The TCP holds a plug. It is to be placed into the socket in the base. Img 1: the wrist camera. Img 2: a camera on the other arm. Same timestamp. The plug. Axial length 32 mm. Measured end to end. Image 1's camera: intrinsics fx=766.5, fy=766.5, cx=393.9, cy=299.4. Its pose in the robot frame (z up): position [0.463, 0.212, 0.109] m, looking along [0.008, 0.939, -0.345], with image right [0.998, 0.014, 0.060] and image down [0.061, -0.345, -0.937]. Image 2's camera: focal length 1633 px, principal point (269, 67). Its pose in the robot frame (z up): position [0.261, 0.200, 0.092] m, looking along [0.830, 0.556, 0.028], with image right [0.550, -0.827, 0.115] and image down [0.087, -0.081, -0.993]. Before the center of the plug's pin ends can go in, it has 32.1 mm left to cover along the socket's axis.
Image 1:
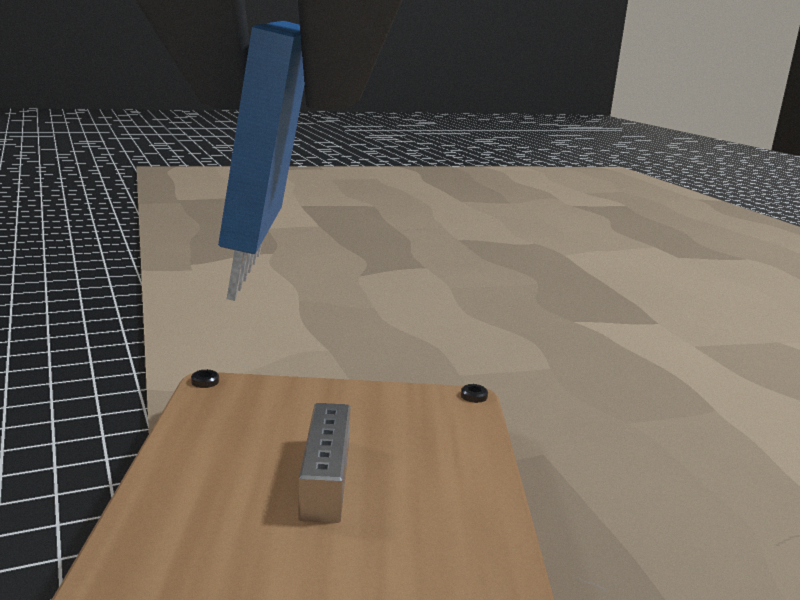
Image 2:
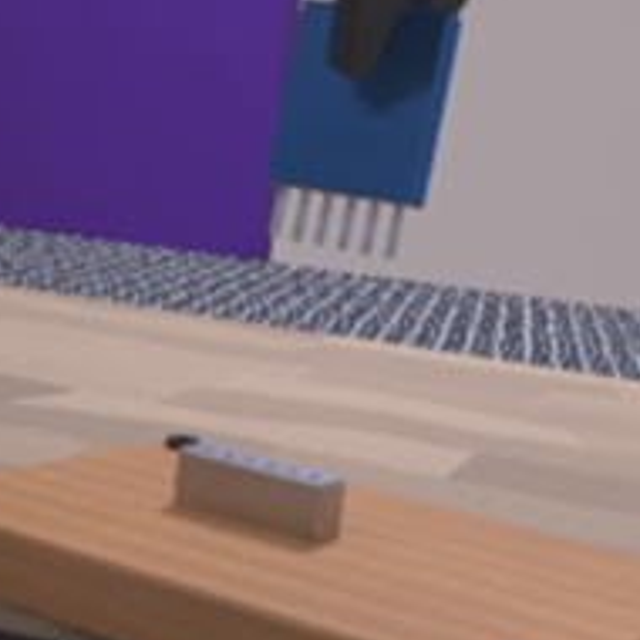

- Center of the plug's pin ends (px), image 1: (244, 275)
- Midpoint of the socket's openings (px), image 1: (327, 436)
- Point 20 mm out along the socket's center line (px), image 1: (331, 325)
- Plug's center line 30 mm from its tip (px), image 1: (283, 46)
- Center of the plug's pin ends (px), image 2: (330, 247)
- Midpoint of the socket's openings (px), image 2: (261, 462)
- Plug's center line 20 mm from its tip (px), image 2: (362, 98)
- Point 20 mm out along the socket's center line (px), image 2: (277, 319)
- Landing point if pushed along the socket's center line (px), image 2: (301, 495)
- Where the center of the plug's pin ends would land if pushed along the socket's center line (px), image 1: (246, 479)
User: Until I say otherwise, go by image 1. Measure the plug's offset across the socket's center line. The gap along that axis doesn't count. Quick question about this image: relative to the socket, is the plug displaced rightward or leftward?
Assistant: It's displaced leftward.
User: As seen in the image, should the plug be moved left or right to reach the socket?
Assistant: Right
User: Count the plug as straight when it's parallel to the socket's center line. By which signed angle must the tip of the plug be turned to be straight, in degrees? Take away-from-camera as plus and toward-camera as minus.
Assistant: -2°
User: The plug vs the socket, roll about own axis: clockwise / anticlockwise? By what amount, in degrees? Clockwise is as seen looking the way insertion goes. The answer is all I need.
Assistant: 0 deg
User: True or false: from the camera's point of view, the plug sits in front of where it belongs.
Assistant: True
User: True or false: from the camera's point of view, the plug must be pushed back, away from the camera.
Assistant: True
